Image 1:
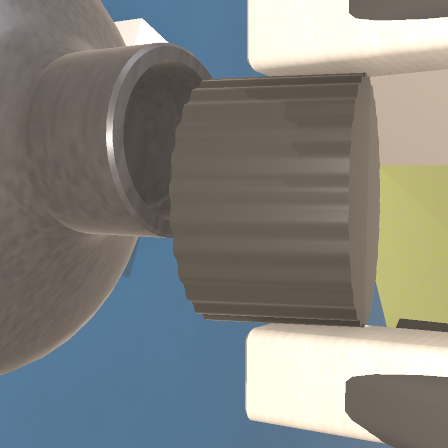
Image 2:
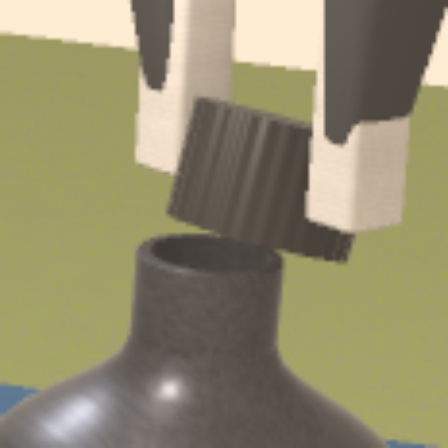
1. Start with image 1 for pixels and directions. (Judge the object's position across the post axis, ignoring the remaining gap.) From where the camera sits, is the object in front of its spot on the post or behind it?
behind
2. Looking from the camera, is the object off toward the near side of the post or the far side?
Far side
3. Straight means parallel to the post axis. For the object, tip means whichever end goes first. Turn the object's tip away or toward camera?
away
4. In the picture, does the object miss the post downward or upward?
It misses downward in the picture.
